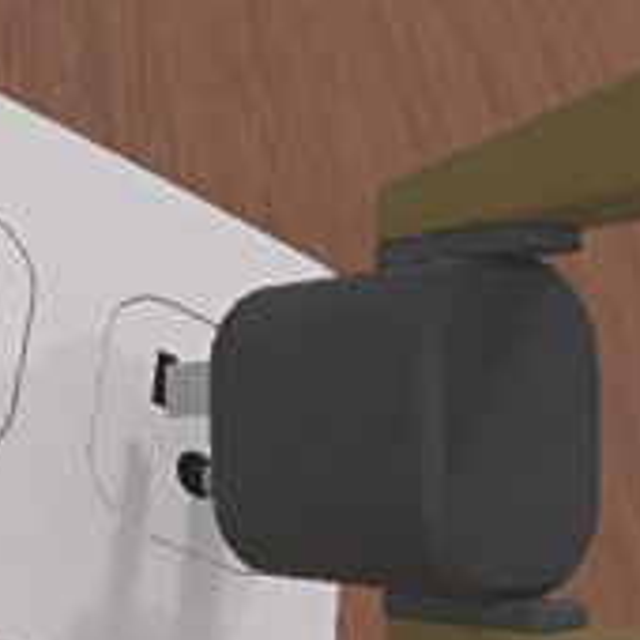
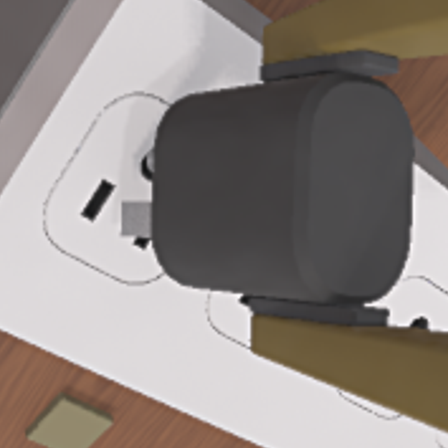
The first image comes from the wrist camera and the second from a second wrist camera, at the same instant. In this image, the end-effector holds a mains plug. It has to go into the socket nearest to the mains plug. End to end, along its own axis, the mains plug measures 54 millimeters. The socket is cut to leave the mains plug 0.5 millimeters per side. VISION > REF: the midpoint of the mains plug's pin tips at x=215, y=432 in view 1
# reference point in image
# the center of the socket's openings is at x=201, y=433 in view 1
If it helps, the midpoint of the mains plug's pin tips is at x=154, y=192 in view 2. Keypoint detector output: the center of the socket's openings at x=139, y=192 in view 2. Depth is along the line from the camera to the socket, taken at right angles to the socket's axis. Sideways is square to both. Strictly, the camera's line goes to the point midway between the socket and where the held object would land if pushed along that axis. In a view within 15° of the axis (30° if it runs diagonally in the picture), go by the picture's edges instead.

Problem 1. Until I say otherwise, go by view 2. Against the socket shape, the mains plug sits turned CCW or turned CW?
CCW

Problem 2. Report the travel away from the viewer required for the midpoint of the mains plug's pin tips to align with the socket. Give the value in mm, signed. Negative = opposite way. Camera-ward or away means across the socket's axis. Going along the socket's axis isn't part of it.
-0.3

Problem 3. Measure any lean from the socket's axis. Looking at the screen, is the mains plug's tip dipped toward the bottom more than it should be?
Yes

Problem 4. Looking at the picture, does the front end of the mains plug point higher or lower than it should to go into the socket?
lower
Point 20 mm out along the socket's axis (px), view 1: x=304, y=372
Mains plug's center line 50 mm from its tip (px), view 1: x=499, y=427
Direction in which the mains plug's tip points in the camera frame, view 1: [-0.51, -0.06, 0.86]
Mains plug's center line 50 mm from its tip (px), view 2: x=346, y=189
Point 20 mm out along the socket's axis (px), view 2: x=184, y=230
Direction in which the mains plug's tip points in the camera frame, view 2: [-0.51, -0.06, 0.86]
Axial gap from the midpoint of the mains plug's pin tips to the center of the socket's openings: 3.8 mm
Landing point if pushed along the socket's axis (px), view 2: x=146, y=185
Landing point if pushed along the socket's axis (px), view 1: x=196, y=443
